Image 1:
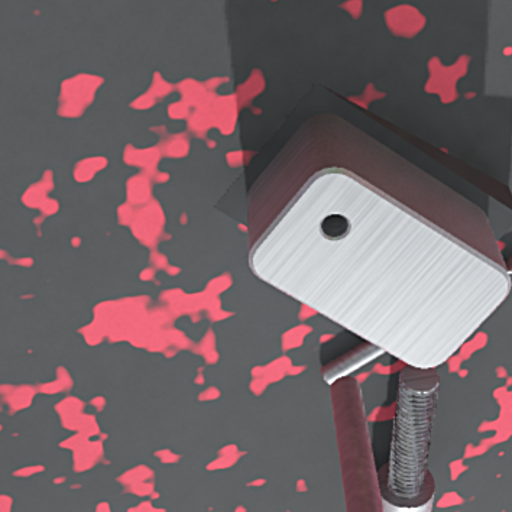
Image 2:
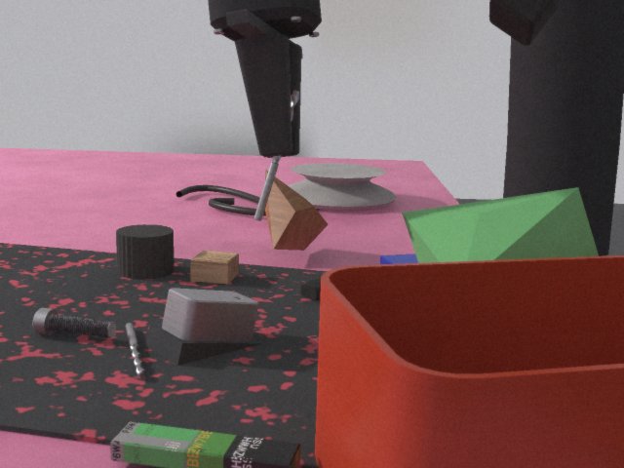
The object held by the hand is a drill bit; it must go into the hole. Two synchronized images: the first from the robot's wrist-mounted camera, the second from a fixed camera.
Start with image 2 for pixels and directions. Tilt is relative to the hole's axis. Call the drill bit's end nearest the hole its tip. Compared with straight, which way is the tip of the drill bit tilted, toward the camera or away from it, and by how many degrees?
Away from the camera, 2°

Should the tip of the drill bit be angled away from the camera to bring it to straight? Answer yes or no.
no

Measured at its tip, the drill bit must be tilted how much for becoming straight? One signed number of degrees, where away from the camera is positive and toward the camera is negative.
-2°

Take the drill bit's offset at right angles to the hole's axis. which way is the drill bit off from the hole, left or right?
right

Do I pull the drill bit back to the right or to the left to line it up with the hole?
left

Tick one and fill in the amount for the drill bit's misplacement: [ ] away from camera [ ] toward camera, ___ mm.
Away from camera, 1.5 mm

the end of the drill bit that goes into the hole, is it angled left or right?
left

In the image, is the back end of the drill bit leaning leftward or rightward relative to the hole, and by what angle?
Rightward, 6°
